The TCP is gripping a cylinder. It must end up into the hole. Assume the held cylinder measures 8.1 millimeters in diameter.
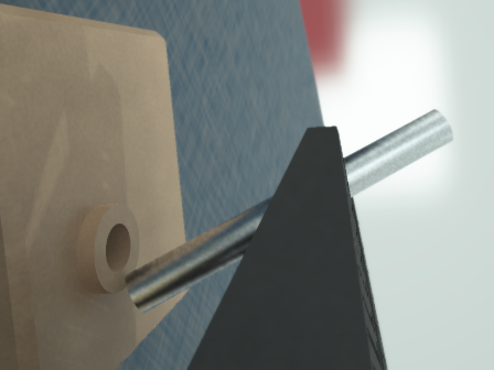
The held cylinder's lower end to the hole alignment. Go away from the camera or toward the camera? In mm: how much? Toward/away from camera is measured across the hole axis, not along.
Toward, 4 mm
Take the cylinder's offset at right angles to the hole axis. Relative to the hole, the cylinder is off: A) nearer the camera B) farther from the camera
B
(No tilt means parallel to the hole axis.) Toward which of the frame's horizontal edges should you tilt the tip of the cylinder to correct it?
Toward the top edge
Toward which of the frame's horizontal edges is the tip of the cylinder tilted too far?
Toward the bottom edge
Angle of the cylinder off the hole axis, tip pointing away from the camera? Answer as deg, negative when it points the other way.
-11
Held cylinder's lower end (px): [135, 293]
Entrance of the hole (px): [118, 247]
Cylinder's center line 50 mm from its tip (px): [358, 171]
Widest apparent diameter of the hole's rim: 49 px
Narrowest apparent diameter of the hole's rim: 24 px
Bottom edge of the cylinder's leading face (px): [144, 312]
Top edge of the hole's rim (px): [120, 223]
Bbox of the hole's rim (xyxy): [105, 223, 130, 272]
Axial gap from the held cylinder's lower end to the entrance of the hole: 2 mm
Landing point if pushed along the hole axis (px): [125, 293]
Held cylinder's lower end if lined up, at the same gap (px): [129, 247]
